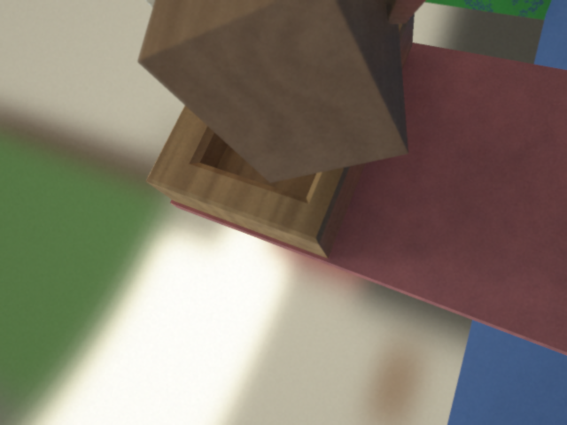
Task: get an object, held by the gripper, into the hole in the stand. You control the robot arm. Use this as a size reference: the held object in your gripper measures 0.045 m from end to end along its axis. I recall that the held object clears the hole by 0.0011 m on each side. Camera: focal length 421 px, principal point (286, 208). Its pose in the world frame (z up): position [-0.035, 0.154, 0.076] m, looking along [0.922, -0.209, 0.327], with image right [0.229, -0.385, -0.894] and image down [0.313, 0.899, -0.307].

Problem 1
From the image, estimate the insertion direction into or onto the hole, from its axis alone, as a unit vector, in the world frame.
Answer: [1.00, 0.00, 0.00]

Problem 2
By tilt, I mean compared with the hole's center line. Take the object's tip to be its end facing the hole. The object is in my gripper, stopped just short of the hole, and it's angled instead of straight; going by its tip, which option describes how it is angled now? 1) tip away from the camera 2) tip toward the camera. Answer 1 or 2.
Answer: 2

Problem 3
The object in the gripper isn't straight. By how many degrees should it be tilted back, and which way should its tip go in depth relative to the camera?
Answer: 11°, tip away from the camera

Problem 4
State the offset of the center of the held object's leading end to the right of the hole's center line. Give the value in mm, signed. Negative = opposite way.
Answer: 14.1

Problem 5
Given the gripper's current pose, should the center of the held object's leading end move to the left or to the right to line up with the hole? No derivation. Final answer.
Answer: left

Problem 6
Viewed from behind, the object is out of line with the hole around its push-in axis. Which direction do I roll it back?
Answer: Clockwise

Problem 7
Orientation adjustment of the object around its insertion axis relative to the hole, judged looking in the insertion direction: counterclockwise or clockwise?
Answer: clockwise

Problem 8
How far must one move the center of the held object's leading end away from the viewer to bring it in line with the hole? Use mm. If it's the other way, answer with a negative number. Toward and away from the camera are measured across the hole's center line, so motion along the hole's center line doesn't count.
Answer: 10.7

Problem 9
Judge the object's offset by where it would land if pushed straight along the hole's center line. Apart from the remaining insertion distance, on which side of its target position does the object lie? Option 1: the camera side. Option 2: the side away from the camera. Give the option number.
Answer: 1

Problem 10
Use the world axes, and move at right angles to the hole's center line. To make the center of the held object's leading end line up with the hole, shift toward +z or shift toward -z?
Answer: +z

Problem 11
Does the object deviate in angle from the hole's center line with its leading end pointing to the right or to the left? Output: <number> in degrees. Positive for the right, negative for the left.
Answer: 13

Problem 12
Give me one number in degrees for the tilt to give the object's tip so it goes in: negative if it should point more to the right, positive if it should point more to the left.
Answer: +13°

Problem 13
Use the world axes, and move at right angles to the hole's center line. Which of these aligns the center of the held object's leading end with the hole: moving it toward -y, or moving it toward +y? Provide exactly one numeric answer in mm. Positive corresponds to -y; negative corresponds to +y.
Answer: 0.3

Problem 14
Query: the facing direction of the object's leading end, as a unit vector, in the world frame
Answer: [0.96, 0.02, -0.29]

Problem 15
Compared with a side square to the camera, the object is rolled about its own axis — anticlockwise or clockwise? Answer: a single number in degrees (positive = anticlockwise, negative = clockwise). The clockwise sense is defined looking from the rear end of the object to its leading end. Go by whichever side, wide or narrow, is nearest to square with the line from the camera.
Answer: -22

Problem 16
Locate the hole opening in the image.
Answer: (288, 90)

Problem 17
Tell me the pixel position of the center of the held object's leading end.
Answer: (335, 74)

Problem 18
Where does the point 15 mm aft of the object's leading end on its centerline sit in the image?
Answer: (311, 32)

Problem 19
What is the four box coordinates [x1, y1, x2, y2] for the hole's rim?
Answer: [196, 3, 378, 195]

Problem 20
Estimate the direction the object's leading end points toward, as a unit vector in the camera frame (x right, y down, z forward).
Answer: [0.47, 0.41, 0.78]

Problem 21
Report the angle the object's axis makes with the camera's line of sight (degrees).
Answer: 48

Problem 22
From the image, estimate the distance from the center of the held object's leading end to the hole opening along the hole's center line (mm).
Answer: 14.3

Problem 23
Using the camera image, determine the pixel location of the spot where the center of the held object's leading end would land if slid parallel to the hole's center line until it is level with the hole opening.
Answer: (341, 103)

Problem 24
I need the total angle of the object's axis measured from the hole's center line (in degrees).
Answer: 17
